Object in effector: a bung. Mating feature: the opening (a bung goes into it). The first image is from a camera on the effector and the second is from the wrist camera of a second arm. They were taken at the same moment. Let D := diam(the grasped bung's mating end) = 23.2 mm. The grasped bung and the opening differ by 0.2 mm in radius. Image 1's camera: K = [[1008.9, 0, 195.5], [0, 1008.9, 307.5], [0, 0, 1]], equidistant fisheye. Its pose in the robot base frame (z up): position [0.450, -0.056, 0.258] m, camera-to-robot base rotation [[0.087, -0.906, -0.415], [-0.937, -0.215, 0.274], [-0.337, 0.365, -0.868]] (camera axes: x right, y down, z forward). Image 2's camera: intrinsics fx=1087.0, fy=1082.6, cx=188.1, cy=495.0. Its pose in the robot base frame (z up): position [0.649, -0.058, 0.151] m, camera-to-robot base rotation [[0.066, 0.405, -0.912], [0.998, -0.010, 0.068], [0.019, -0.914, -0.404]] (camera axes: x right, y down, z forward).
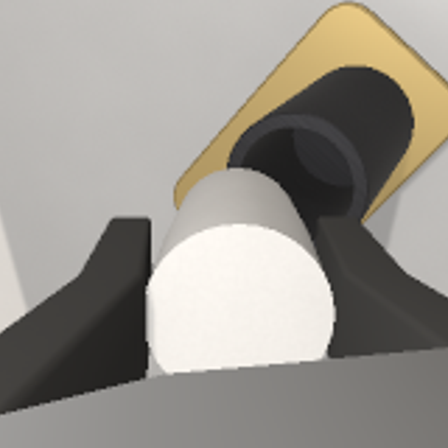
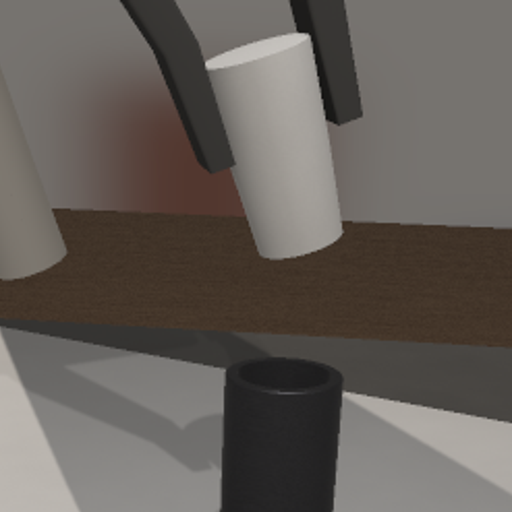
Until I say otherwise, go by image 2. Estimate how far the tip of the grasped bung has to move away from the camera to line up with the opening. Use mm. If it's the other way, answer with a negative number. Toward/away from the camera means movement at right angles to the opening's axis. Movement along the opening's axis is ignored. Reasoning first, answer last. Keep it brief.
Image 2: tip at x=300, y=241, opening at x=284, y=373
Image 1: tip at x=236, y=226, opening at x=295, y=185
Let g be the gap along the axis, d the offset away from image 2's camera, and s the offset to the right in image 2
s ≈ 2.1 mm
In image 2 it looks 31.4 mm out along the axis: 0.95 g + 0.3 d = 31.4
In image 1 it looks 12.0 mm out along the axis: 0.36 g + 0.84 d + 0.4 s = 12.0
Solving: g = 33.4 mm, d = -1.0 mm
Answer: +1.0

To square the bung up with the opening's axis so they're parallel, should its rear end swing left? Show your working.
Tip at x=300, y=241
30 mm back along its center line: x=270, y=115
If it were straight, that would be at x=308, y=107
The difference has a component of 37.8 px left
At about 4.47 px/mm, that's 37.8 / 4.47 = 8.5 mm
Its rear end leans asin(8.5 / 30) = 16° that way, so its tip points right
Answer: No

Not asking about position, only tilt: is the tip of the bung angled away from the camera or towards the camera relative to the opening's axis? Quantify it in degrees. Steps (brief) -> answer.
If it were straight, the bung would be seen about 80° from end-on
It's seen about 73° from end-on
Its rear end leans 80 - 73 = 7° towards the camera, so its tip points away from the camera
Answer: 7° away
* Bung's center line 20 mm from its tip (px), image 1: x=237, y=261
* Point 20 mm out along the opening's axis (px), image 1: x=268, y=213
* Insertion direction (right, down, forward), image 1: [0.34, -0.36, 0.87]
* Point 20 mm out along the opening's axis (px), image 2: x=288, y=295
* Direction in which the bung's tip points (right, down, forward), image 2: [0.28, 0.83, 0.48]
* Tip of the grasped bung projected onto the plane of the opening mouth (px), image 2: x=292, y=375
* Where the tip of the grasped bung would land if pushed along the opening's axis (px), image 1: x=286, y=178

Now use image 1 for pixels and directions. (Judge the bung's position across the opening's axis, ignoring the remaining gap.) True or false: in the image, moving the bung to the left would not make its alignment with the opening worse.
False

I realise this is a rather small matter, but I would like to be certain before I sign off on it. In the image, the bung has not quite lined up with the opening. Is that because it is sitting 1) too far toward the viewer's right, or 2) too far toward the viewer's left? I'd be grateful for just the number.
2
